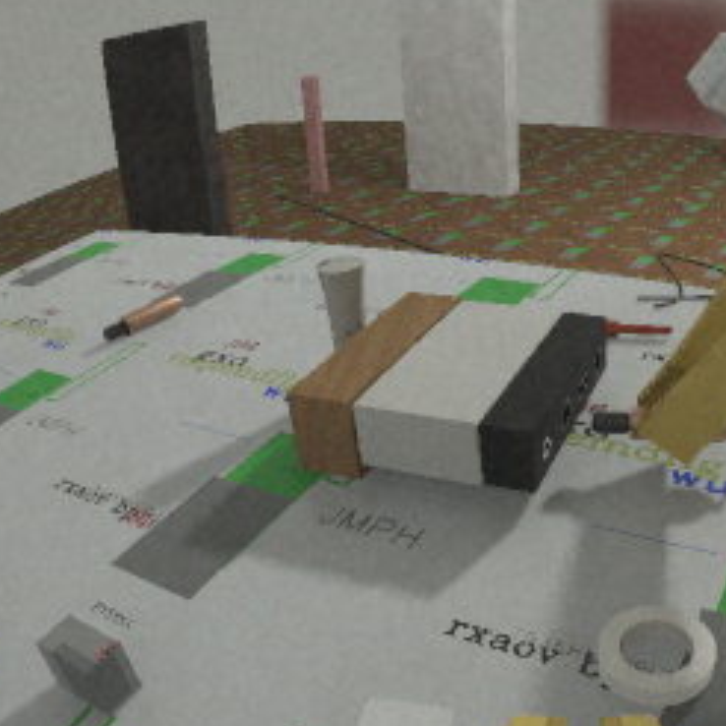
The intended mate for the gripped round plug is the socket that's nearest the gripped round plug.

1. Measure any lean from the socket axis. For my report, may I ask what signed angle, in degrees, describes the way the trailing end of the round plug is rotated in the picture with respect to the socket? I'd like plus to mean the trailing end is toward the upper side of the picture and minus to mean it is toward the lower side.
+7°
